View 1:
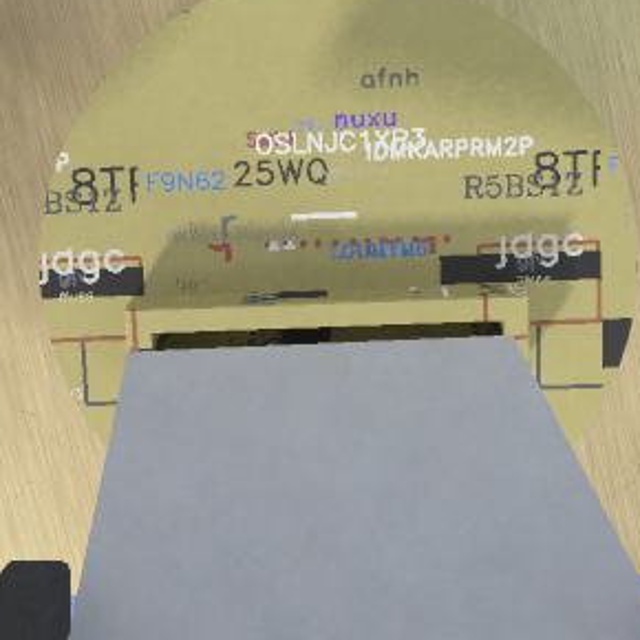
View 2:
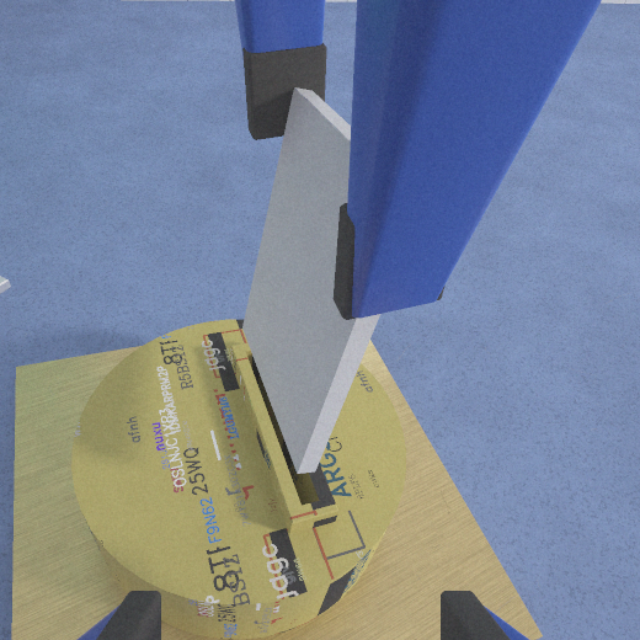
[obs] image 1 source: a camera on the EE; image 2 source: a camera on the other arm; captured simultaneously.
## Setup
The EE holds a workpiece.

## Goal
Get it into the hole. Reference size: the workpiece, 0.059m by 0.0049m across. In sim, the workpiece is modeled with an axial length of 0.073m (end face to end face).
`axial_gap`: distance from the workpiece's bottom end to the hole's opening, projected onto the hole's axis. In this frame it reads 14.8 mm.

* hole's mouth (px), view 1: (328, 342)
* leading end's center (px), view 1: (323, 357)
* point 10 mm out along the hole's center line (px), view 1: (327, 362)
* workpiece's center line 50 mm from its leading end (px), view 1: (360, 594)
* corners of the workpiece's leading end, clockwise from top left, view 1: (127, 351), (512, 334), (510, 362), (129, 380)
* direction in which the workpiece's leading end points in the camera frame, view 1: [-0.11, -0.28, 0.96]
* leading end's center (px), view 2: (273, 391)
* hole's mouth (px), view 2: (278, 418)
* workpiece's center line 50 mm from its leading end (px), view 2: (319, 235)
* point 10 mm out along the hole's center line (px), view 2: (280, 398)
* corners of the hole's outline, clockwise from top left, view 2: (245, 351), (260, 349), (319, 500), (301, 505)
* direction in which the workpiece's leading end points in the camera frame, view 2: [-0.23, 0.75, 0.62]
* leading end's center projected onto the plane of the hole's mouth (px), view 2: (270, 420)
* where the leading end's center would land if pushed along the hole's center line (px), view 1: (325, 327)

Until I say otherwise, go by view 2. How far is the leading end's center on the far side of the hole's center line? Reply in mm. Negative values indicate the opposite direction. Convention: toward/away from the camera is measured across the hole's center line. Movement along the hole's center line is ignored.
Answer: -1.3

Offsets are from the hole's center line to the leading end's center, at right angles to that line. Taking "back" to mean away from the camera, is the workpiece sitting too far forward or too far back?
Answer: too far forward

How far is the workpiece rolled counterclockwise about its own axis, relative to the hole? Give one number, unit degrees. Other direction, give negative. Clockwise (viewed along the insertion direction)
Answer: -2

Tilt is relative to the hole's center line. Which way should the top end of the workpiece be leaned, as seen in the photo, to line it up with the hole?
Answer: Left

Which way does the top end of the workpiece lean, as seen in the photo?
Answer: Right

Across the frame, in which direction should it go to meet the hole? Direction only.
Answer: right

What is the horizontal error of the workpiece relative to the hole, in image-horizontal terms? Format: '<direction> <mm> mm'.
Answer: left 2.3 mm

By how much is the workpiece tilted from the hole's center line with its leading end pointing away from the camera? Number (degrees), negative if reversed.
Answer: -9

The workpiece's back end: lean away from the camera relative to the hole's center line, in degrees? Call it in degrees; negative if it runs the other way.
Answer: 9
